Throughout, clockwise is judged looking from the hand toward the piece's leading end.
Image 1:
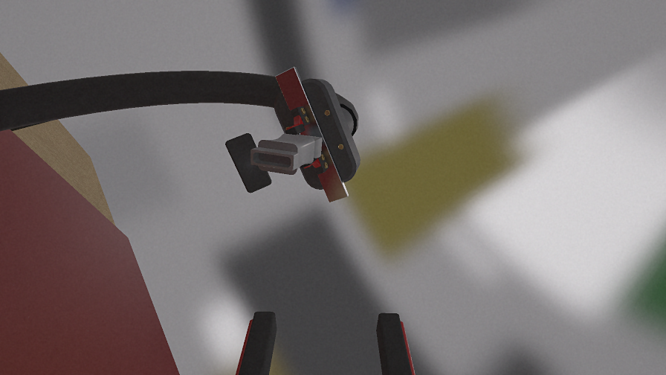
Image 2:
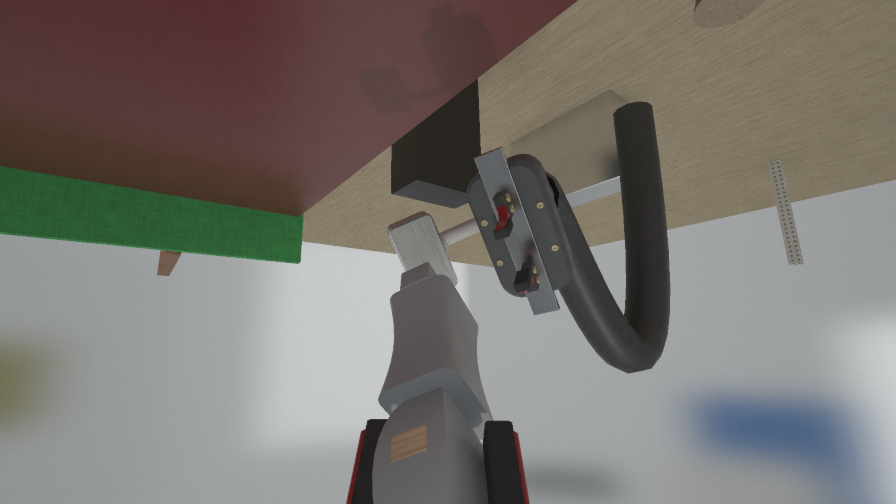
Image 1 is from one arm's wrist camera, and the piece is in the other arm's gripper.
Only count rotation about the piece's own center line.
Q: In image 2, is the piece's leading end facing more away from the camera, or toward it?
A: away

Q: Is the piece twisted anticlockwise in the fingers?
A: yes
